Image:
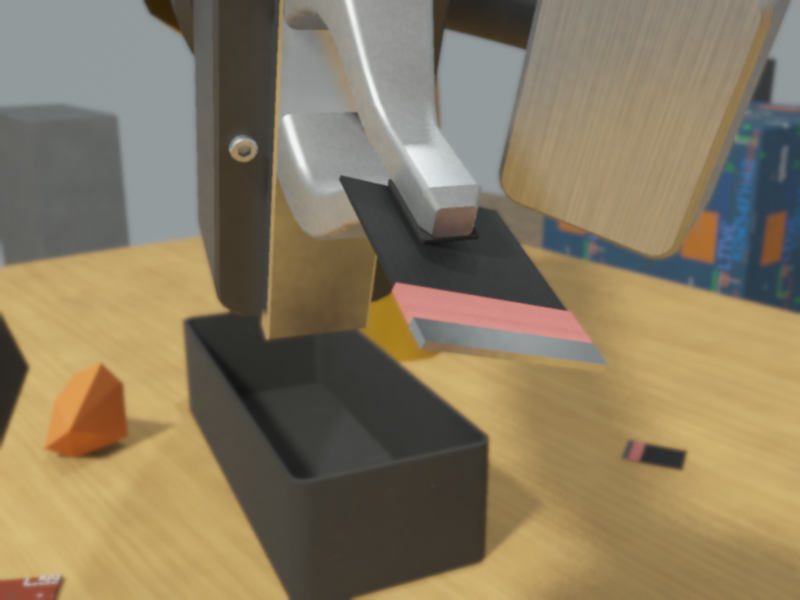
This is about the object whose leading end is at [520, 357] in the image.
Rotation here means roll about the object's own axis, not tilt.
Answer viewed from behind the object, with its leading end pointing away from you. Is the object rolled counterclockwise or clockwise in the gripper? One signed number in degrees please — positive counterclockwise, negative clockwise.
17.0
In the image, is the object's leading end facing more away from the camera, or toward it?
toward
